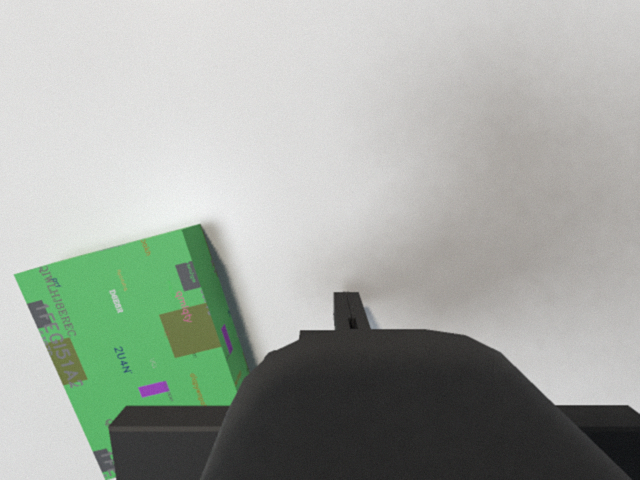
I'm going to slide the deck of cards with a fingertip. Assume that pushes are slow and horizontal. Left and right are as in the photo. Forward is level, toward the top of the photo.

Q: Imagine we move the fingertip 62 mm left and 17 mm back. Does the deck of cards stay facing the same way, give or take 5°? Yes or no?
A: Yes
